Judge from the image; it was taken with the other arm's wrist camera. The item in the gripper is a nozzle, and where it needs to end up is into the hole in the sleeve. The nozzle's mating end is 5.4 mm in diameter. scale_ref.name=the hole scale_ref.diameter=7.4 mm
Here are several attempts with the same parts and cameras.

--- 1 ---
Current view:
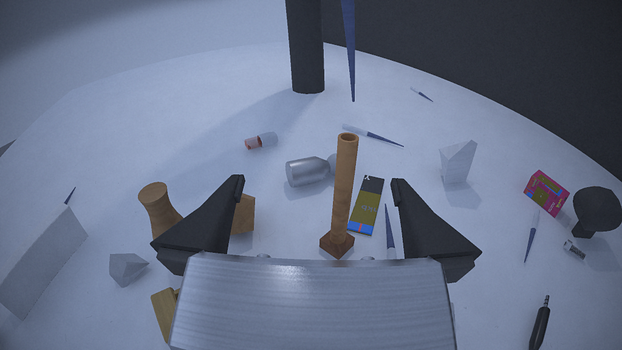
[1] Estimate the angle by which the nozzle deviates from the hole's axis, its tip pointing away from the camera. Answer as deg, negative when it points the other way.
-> -2
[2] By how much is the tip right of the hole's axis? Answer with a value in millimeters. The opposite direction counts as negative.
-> 0.8
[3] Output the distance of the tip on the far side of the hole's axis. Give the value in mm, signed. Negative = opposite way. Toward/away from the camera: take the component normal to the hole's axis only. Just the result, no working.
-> 1.3
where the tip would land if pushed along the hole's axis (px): [350, 136]

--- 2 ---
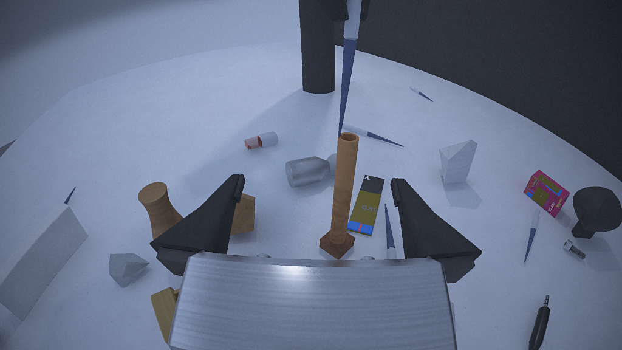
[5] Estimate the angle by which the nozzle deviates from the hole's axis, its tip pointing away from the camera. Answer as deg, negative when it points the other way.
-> -4
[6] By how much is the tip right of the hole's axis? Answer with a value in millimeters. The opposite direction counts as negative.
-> -4.3
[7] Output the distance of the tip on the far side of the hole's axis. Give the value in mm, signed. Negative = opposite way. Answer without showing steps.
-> -1.1
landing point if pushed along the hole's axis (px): [339, 137]

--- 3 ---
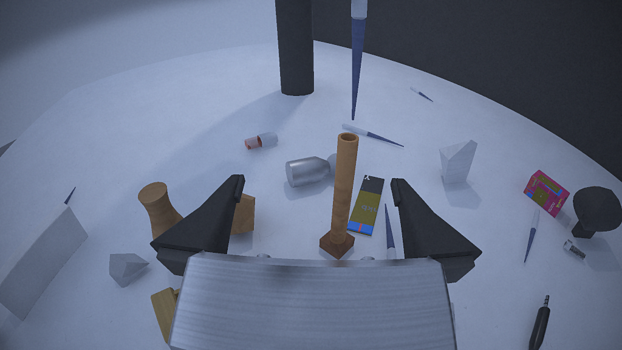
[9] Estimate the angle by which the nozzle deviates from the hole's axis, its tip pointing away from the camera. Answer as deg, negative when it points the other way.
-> 6
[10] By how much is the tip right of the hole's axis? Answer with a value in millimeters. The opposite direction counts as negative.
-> 1.3
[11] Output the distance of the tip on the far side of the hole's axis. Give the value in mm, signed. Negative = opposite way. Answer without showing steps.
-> -1.0
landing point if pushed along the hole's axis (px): [351, 138]

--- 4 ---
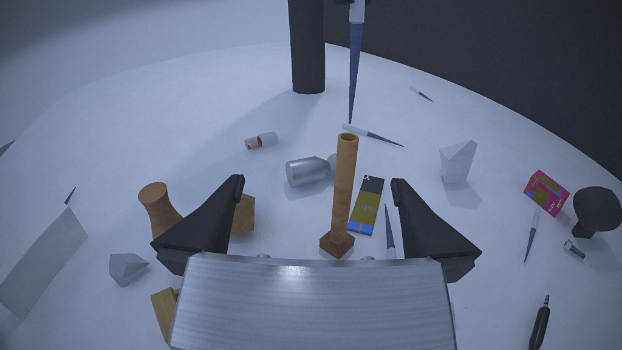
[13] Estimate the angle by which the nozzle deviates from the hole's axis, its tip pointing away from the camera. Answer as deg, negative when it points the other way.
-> 0
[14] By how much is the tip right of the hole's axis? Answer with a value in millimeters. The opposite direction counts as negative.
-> 0.0
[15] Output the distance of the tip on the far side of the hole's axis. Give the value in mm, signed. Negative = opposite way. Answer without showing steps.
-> 0.0
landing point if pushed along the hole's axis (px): [348, 137]

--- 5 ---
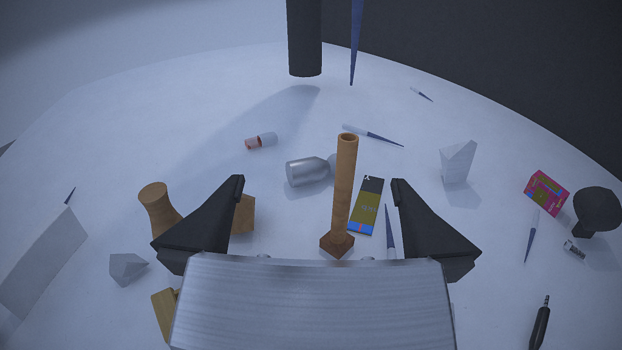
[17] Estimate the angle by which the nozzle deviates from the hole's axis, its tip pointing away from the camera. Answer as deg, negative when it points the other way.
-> 3
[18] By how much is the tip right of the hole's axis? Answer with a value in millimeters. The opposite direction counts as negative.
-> -0.7
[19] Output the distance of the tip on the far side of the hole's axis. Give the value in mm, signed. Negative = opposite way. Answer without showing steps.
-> 3.3
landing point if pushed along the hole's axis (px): [347, 133]

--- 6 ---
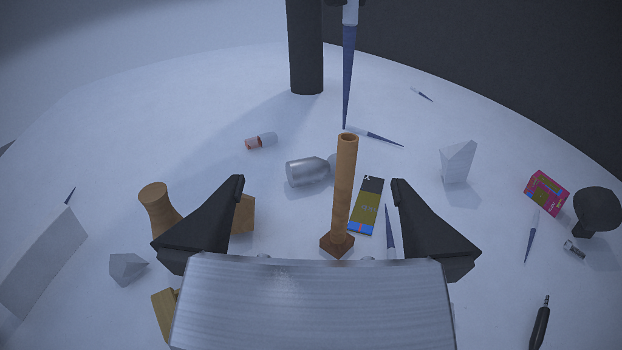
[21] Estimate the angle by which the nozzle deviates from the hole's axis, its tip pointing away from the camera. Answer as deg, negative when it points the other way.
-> 0
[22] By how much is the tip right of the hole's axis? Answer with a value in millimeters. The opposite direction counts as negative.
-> -2.5
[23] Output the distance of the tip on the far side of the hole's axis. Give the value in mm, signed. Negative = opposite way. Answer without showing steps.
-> -4.6
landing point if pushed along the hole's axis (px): [342, 141]

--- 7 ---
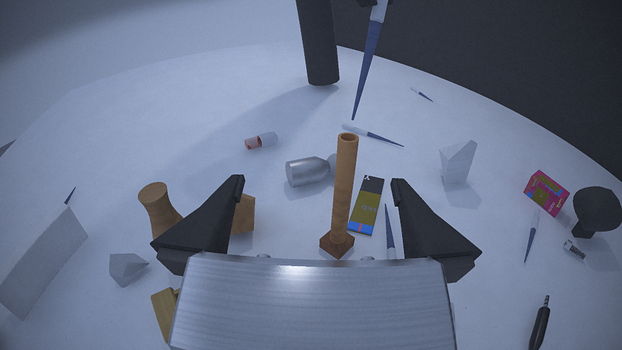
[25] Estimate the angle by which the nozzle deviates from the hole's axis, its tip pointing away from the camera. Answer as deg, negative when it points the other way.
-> -15
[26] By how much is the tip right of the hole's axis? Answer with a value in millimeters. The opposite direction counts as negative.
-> 1.1
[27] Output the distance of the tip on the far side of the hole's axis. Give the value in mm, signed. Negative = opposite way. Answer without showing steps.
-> -3.1
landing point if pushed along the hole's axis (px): [350, 140]

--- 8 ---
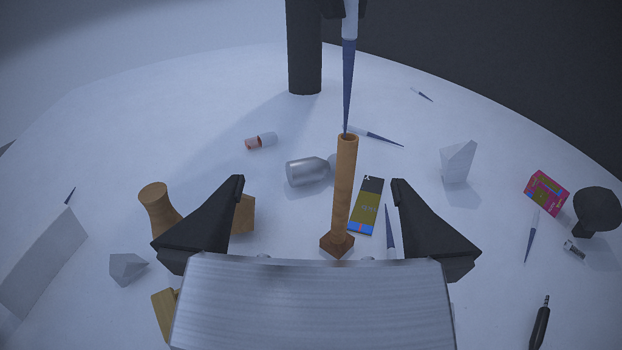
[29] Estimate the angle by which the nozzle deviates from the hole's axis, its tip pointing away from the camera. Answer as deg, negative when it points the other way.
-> 5
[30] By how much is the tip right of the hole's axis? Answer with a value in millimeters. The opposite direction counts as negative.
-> -1.8
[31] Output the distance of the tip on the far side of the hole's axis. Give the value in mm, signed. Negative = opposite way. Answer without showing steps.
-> -2.6
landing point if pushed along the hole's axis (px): [344, 139]
